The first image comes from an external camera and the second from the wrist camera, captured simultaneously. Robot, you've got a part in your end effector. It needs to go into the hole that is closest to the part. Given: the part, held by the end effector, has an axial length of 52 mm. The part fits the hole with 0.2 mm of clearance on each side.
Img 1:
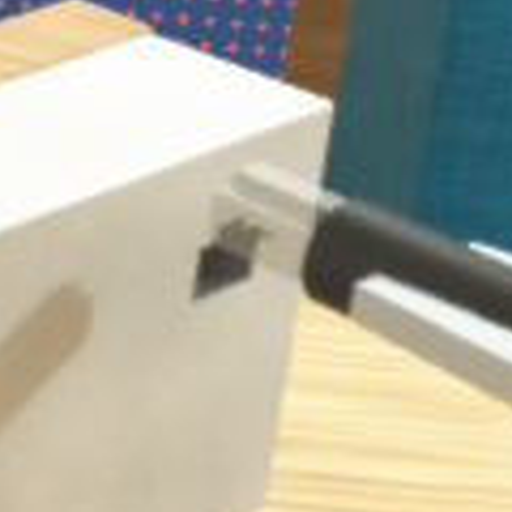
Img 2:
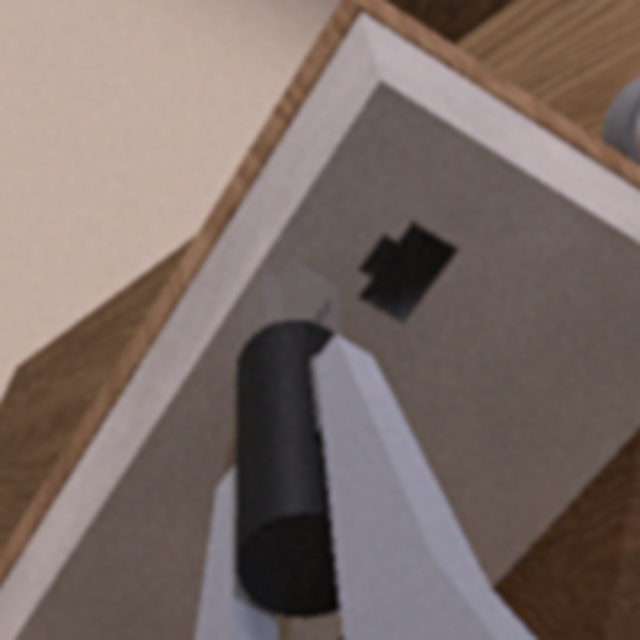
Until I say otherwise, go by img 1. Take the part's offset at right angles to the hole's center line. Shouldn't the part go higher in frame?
No
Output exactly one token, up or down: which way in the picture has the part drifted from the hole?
up
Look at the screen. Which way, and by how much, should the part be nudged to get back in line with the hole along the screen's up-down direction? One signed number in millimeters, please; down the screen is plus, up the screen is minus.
+7.2 mm
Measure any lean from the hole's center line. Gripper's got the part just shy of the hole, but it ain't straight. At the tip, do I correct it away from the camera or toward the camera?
Toward
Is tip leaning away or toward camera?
away
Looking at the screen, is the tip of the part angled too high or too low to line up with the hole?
Too high
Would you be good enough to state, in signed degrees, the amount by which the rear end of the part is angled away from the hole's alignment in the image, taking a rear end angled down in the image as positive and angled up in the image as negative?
+2°
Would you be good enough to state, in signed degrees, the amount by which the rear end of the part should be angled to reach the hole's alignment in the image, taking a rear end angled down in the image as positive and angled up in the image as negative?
-2°
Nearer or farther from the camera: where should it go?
farther
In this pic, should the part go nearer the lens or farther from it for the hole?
Farther
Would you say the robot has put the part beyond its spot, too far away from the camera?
No
